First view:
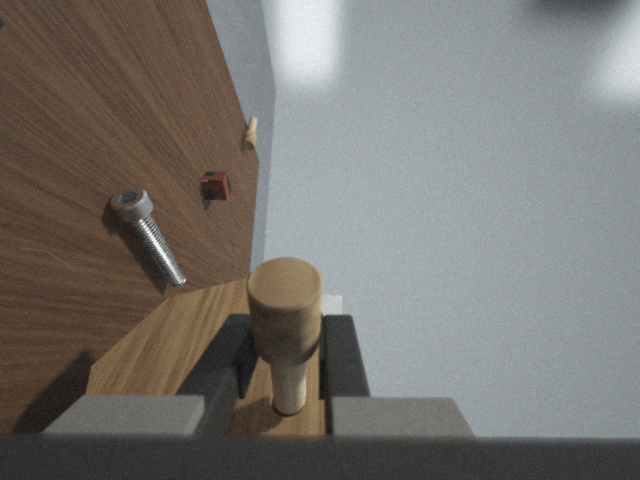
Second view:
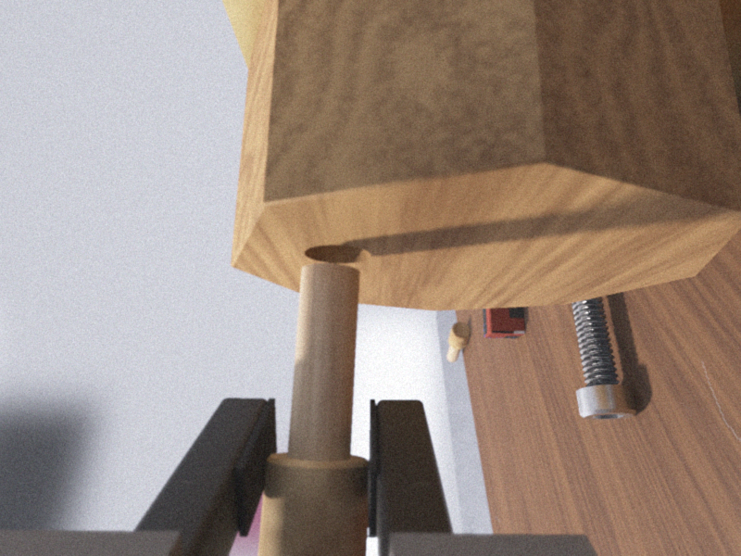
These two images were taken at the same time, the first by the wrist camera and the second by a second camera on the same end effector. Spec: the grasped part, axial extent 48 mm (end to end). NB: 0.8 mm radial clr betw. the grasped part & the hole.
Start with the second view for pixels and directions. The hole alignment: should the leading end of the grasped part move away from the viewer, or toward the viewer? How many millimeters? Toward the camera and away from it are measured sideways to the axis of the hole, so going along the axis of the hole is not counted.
away, 1.2 mm
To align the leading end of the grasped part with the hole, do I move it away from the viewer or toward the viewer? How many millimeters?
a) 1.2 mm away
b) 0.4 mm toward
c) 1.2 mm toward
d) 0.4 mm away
a
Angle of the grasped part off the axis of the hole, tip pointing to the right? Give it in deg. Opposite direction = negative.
1.4
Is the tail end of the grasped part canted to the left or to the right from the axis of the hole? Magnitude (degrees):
left, 1.4°
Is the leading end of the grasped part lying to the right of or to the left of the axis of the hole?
left
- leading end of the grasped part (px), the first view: (289, 397)
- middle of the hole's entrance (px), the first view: (287, 397)
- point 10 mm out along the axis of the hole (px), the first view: (286, 380)
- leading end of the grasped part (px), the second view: (331, 271)
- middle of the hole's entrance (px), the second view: (337, 254)
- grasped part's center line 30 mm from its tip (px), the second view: (318, 470)
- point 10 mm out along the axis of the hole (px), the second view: (335, 315)
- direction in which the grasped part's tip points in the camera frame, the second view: [0.04, -0.97, 0.24]
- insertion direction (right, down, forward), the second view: [0.02, -0.97, 0.24]
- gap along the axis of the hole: 3.1 mm
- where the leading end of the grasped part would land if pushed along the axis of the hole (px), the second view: (331, 252)
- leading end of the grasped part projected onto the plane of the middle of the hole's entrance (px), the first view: (290, 402)
